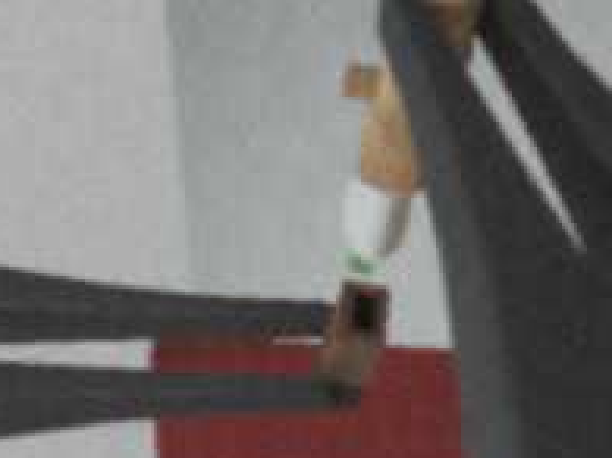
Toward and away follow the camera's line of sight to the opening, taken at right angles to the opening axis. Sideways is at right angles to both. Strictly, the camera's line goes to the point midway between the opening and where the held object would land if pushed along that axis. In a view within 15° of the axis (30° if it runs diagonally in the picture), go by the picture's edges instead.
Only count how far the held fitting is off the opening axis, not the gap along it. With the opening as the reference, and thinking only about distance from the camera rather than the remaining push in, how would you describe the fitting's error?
Further from the camera than the target
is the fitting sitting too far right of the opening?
no
